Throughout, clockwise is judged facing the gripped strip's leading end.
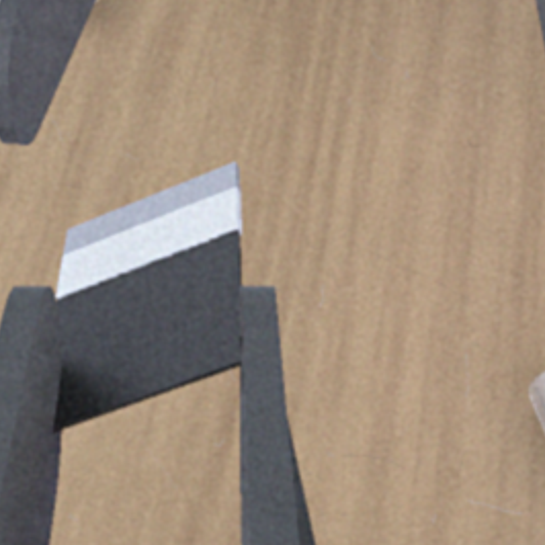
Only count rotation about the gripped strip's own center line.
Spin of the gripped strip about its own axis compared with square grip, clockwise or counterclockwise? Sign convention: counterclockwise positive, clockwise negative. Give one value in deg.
-26
